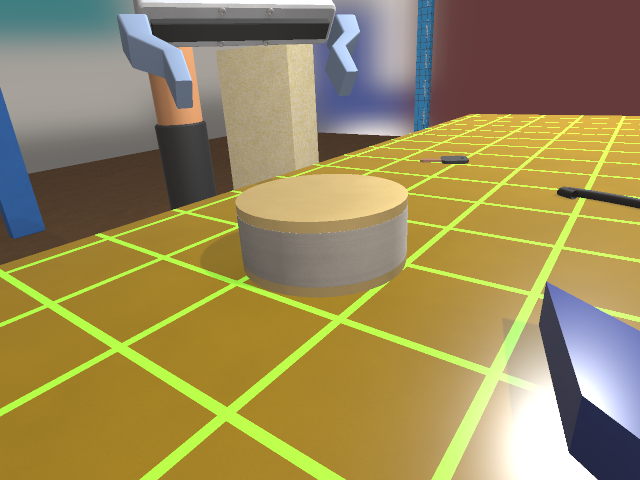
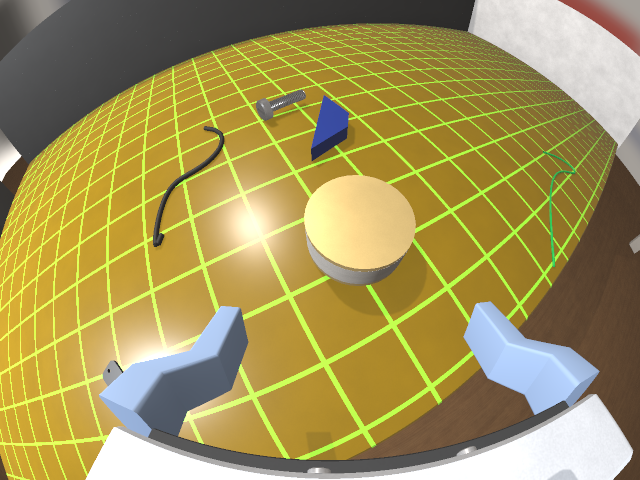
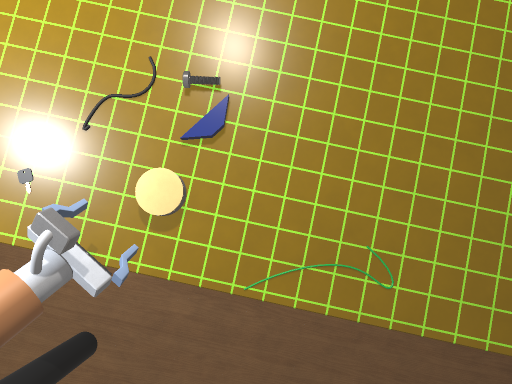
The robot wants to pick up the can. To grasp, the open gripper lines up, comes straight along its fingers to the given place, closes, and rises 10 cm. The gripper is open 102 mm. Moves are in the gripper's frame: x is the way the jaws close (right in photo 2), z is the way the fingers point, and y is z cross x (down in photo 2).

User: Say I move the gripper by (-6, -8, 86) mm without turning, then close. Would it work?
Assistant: No

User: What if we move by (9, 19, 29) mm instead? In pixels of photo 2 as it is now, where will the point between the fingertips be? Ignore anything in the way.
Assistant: (370, 320)

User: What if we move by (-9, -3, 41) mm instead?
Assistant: (340, 277)

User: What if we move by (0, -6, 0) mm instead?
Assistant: (365, 319)

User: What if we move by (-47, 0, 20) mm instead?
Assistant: (263, 301)

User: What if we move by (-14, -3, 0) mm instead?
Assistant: (330, 324)

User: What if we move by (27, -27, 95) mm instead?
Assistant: (385, 211)

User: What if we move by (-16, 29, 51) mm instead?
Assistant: (326, 311)

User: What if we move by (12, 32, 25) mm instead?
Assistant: (374, 341)
